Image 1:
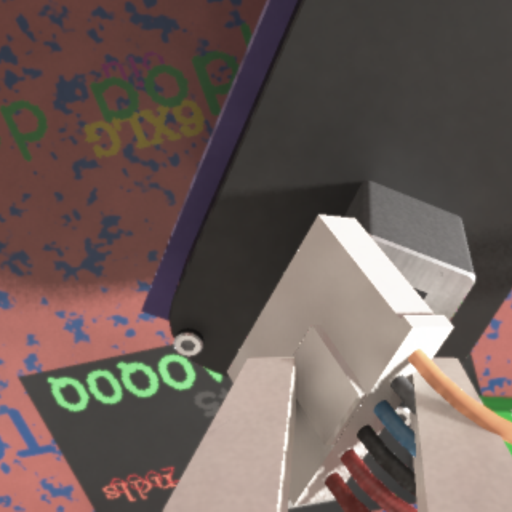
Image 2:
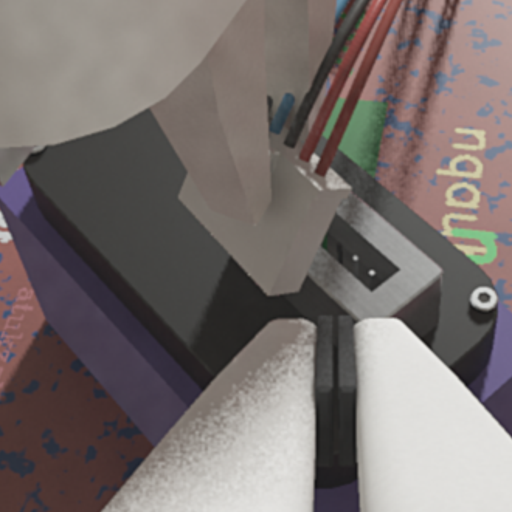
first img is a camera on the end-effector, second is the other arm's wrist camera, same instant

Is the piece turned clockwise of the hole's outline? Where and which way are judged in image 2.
Yes.

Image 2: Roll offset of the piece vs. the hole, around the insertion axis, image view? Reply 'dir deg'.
cw 5.3

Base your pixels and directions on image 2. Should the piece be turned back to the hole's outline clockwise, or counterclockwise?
counterclockwise

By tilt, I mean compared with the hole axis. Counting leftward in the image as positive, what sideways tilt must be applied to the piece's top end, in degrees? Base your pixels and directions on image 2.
26.7°

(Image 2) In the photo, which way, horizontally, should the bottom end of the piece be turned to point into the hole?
Right

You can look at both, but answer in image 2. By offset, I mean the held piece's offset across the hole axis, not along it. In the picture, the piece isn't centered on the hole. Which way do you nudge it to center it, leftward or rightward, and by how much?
Rightward, 17 mm

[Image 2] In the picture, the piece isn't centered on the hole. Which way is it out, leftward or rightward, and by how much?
Leftward, 17 mm

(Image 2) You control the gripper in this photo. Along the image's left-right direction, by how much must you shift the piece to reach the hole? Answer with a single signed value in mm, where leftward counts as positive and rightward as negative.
-17 mm

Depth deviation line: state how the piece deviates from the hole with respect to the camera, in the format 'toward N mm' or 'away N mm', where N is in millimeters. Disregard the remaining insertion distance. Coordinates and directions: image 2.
toward 2 mm

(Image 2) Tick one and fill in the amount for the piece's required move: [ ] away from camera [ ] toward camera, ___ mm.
Away from camera, 2 mm

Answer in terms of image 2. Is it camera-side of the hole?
Yes.

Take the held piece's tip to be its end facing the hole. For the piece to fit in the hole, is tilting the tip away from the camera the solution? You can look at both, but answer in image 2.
Yes

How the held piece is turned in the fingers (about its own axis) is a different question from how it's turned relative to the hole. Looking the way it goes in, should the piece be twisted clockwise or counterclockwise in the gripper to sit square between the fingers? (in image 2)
It should be twisted counterclockwise in the gripper.
